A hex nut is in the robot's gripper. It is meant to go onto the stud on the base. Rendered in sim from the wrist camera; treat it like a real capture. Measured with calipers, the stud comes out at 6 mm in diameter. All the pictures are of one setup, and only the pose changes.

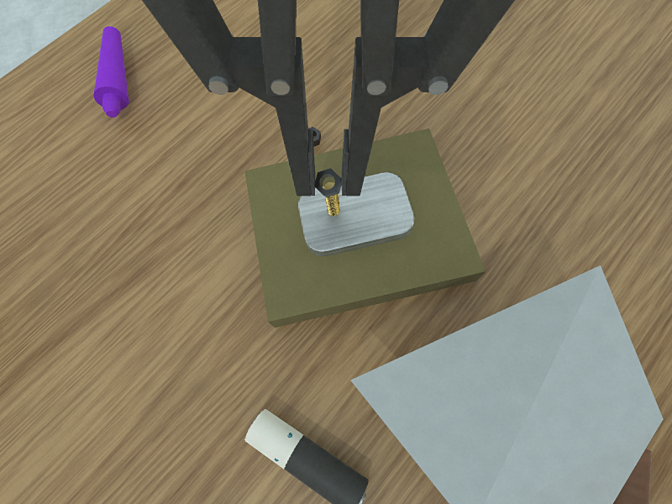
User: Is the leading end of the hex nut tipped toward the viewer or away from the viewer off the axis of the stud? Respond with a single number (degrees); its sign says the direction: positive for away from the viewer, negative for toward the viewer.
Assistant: +18.8
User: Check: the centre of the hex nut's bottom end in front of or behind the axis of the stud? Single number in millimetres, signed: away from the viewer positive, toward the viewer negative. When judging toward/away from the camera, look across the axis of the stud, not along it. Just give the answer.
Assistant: +0.1
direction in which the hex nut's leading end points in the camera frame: [0.22, 0.02, 0.98]

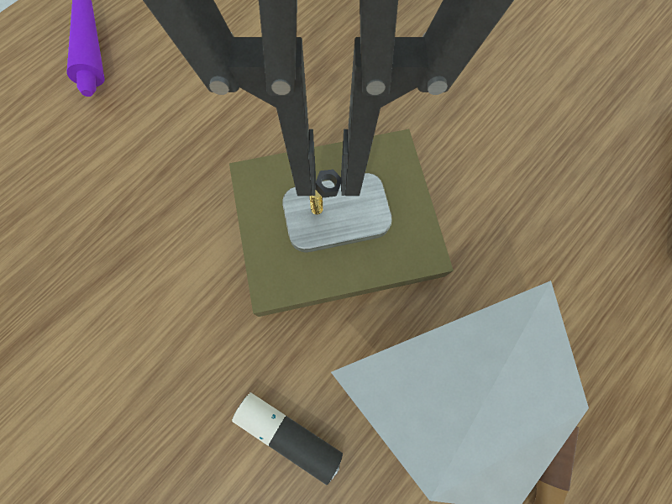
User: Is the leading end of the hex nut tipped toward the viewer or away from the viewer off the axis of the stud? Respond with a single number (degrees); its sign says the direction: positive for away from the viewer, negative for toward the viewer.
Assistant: -0.9
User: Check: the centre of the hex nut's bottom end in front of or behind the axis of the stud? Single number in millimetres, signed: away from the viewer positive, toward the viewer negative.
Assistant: -2.8
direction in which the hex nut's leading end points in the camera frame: [-0.15, 0.29, 0.94]

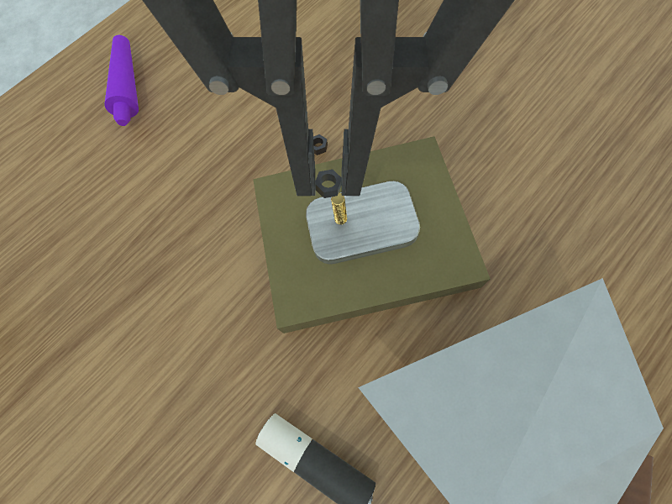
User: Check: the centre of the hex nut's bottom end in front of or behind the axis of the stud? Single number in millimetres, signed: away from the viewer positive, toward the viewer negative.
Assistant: +1.9
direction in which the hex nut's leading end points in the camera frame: [0.00, 0.36, 0.93]

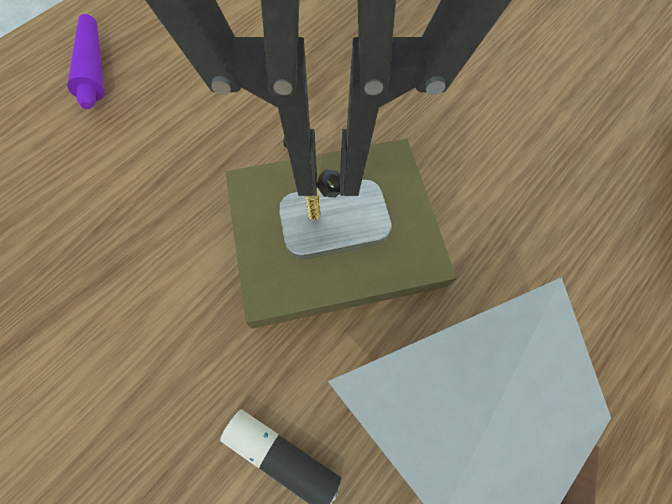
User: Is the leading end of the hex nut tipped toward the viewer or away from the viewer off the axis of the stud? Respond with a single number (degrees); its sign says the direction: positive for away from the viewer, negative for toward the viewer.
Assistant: +1.9
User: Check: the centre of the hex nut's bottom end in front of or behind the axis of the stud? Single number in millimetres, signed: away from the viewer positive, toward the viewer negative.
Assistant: -1.0
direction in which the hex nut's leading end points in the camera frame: [-0.51, 0.31, 0.80]

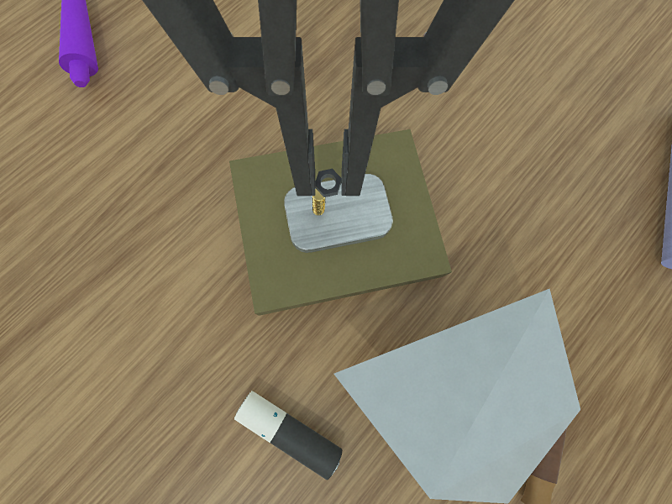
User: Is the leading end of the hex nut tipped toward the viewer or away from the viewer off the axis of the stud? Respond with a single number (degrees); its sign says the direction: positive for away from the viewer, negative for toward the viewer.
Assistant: +8.0
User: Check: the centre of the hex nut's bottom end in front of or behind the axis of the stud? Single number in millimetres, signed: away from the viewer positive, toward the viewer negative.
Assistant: -0.3
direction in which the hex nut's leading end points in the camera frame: [0.02, 0.10, 0.99]

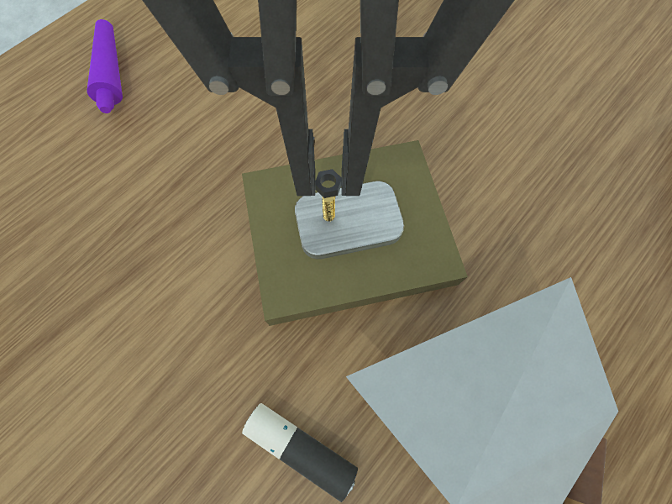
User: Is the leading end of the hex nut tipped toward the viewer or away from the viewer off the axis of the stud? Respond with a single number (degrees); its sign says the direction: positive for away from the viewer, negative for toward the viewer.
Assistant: +0.8
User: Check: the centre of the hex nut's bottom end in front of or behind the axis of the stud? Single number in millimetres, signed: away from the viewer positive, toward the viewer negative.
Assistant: -2.4
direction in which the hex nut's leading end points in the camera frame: [0.03, 0.34, 0.94]

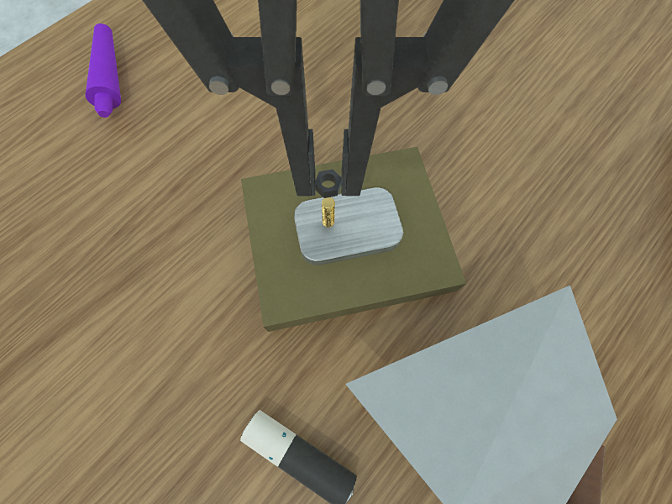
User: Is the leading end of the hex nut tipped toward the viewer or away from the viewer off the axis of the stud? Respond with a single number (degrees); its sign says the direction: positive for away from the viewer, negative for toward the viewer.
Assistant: 0.0
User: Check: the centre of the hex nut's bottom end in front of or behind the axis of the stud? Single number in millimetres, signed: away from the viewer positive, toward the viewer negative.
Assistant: 0.0
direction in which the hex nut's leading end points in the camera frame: [0.00, 0.36, 0.93]

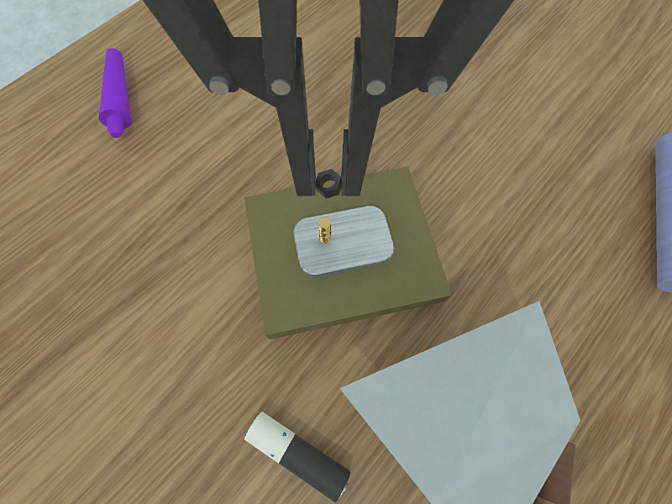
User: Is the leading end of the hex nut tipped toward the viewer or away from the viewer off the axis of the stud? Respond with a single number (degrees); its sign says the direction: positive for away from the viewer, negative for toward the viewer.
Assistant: +0.7
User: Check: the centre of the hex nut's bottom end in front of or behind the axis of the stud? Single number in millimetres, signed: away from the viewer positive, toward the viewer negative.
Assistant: +1.3
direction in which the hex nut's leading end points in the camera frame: [0.20, 0.34, 0.92]
